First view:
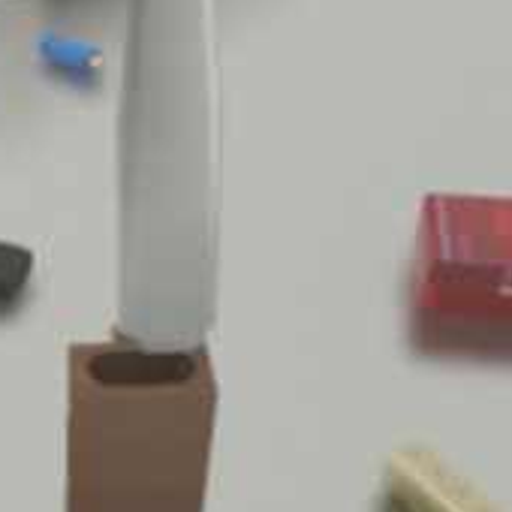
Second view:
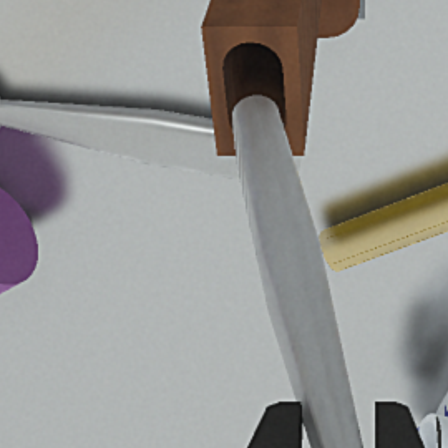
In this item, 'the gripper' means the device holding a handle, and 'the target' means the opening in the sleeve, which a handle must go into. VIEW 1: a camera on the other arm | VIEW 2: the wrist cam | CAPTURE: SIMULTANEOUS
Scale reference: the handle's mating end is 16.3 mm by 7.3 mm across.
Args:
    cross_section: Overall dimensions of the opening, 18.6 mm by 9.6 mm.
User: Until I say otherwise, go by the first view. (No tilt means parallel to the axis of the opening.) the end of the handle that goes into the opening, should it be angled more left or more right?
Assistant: left
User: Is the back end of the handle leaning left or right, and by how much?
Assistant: Left, 4°
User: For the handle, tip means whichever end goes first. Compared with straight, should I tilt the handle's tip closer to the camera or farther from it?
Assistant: Farther from the camera.
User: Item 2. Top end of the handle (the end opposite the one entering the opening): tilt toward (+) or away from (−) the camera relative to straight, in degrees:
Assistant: -13°
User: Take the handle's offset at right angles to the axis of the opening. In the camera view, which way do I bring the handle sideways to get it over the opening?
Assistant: To the left
